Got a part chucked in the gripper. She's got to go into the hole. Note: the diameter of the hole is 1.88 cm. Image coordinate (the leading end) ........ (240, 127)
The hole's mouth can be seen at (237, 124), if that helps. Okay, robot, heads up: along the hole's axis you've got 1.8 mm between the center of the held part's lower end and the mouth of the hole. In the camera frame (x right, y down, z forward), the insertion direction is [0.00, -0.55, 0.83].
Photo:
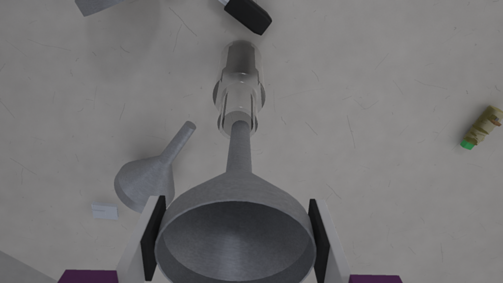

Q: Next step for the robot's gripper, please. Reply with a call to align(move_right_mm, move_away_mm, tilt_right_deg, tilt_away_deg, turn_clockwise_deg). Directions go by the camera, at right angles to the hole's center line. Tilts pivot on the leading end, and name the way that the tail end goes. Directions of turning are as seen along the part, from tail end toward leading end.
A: align(-1.8, -1.1, 0, 0, 0)
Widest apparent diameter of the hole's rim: 31 px
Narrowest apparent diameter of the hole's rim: 27 px
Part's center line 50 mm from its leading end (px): (238, 183)
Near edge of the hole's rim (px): (238, 110)
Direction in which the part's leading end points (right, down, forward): [-0.01, -0.55, 0.84]
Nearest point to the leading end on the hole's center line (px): (237, 126)
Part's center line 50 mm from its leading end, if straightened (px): (238, 183)
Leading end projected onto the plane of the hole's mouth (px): (240, 126)
